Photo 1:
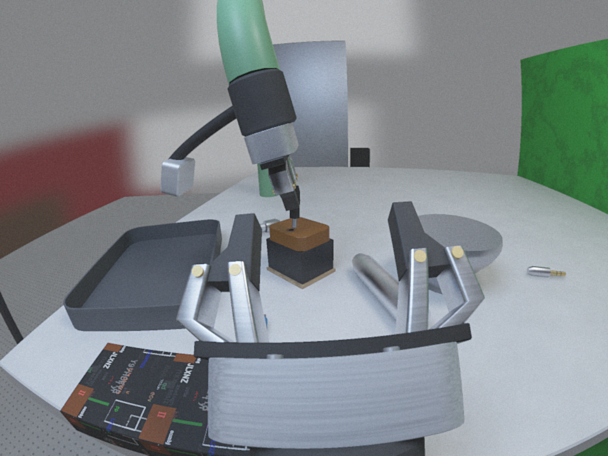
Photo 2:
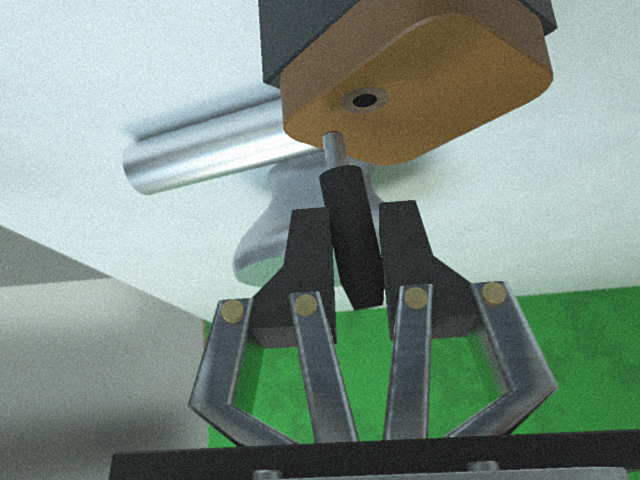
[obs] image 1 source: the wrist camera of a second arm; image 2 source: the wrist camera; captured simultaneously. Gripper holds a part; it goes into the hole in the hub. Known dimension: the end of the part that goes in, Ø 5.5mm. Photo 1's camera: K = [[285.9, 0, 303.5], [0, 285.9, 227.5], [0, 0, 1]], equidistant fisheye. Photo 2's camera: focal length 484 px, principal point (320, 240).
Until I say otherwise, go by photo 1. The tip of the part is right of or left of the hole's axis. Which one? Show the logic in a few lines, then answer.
Leading end at (294, 227), hole at (291, 229)
Gap along the axis ≈ 5.9 mm
Pushed straight in, it lands at (294, 232)
Its miss has a component of 3.1 px right
Scale that way ≈ 0.92 px/mm
Offset = 3.1 / 0.92 = 3.4 mm
=> right
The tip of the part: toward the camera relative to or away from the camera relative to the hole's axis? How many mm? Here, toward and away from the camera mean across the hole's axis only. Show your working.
Photo 1: leading end at (294, 227), hole at (291, 229)
Photo 2: leading end at (331, 134), hole at (364, 100)
Let g be the gap along the axis, d the offset away from photo 1's camera, and s the offset to the right in photo 1
s ≈ 3.4 mm
In photo 1 it looks 2.2 mm out along the axis: 0.94 g + 0.35 d = 2.2
In photo 2 it looks -9.4 mm across the axis (right is positive): 1.0 d + 0.02 s = -9.4
Solving: g = 5.9 mm, d = -9.5 mm
=> toward, 9.5 mm
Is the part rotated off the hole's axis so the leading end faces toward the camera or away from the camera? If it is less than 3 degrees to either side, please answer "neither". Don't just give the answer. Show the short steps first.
If it were straight, the part would be seen about 70° from end-on
It's seen about 75° from end-on
Its rear end leans 75 - 70 = 5° away from the camera, so its leading end points toward the camera
=> toward
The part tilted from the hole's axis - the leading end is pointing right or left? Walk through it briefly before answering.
Leading end at (294, 227)
30 mm back along its center line: (294, 199)
If it were straight, that would be at (293, 200)
The difference has a component of 1.8 px right
At about 0.96 px/mm, that's 1.8 / 0.96 = 1.9 mm
Its rear end leans asin(1.9 / 30) = 4° that way, so its leading end points left
=> left
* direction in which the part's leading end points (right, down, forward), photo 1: [-0.03, 0.97, 0.25]
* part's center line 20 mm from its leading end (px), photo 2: (347, 207)
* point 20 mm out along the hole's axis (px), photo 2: (374, 174)
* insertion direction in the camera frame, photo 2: [-0.09, -0.96, 0.27]
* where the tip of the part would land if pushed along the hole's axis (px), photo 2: (329, 113)
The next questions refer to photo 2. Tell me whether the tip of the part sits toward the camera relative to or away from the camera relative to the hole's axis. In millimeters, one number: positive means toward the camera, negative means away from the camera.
-4.0
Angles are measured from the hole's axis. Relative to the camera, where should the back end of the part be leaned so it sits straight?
Toward the camera
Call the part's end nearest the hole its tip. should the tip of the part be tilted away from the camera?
yes
